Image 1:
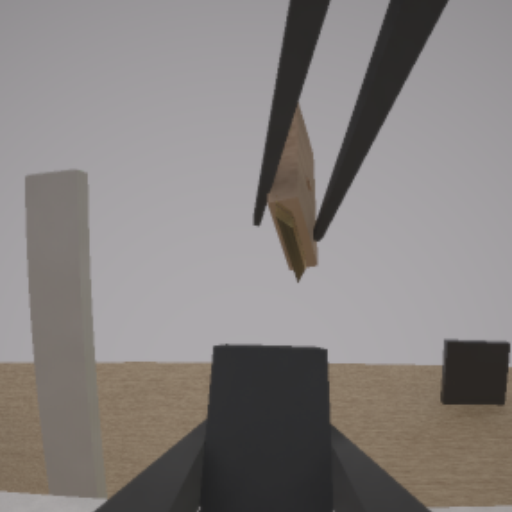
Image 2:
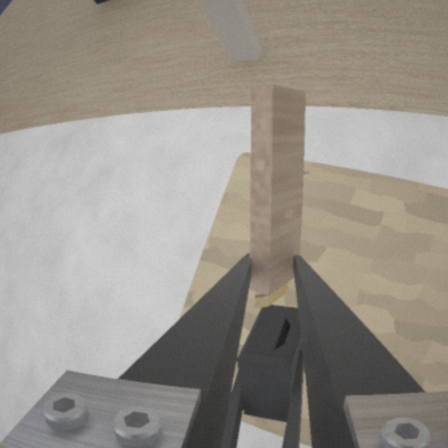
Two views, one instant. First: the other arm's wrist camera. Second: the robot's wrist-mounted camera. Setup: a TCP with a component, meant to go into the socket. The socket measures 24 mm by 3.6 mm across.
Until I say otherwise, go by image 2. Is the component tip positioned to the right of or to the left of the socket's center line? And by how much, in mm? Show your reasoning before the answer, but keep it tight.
Tip at (275, 298), socket at (284, 333)
Gap along the axis ≈ 31.2 mm
Pushed straight in, it lands at (276, 356)
Its miss has a component of 7.7 px to the left
Scale that way ≈ 2.21 px/mm
Offset = 7.7 / 2.21 = 3.5 mm
=> Left, 3.5 mm

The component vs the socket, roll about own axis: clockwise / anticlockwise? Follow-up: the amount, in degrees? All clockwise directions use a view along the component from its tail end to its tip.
Clockwise, 17°

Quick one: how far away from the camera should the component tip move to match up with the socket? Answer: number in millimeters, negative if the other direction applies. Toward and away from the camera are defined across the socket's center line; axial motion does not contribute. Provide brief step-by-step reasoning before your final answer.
Image 2: tip at (275, 298), socket at (284, 333)
Image 1: tip at (293, 250), socket at (288, 387)
Let g be the gap along the axis, d the offset away from image 2's camera, and s the offset to the right in image 2
s ≈ -3.5 mm
In image 2 it looks 13.6 mm out along the axis: 0.76 g + 0.64 d + 0.01 s = 13.6
In image 1 it looks 35.0 mm out along the axis: 0.84 g - 0.52 d - 0.16 s = 35.0
Solving: g = 31.2 mm, d = -15.8 mm
=> 15.8

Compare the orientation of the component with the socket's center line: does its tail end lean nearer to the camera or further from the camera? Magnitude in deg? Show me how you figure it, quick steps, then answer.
If it were straight, the component would be seen about 55° from end-on
It's seen about 63° from end-on
Its tail end leans 63 - 55 = 8° further from the camera, so its tip points nearer to the camera
=> Further, 8°

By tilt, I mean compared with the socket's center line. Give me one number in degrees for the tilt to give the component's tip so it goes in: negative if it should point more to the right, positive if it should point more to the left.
-4°

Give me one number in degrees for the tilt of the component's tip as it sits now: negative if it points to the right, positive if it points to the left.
+4°
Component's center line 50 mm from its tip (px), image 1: (294, 162)
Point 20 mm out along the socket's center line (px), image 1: (288, 324)
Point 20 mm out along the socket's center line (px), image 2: (283, 298)
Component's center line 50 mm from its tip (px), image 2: (278, 166)
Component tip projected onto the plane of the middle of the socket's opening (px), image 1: (294, 348)

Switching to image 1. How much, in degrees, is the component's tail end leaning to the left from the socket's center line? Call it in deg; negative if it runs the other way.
-1

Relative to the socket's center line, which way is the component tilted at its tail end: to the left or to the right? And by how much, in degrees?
Right, 1°
